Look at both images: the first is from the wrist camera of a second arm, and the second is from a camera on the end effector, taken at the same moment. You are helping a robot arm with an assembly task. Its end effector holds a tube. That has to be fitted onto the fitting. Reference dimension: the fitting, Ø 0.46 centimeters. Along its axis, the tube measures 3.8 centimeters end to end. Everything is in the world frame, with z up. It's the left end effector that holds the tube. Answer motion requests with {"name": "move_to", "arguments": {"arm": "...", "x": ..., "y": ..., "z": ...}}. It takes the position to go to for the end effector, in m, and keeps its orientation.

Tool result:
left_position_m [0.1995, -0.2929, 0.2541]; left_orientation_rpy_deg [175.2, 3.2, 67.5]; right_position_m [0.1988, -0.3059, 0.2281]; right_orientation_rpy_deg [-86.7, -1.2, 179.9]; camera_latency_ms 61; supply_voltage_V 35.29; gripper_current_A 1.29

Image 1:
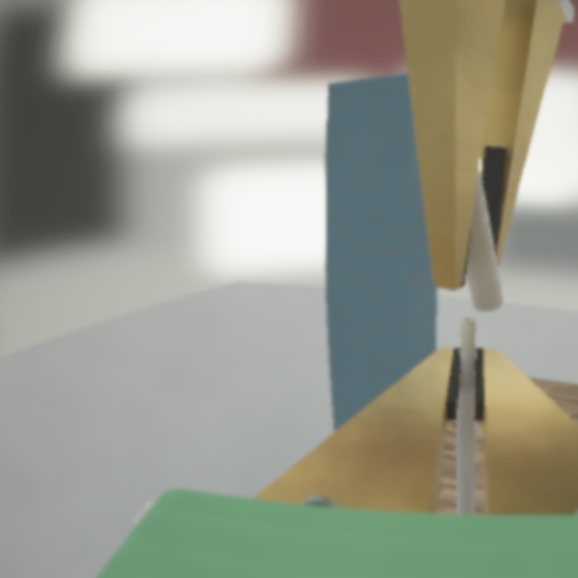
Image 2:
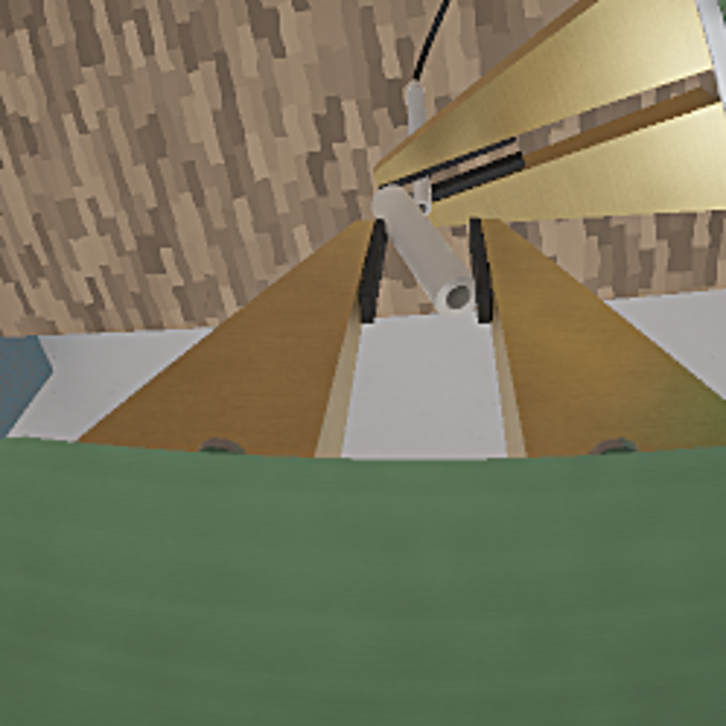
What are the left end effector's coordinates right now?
[0.1995, -0.2929, 0.2541]
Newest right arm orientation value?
[-86.7, -1.2, 179.9]
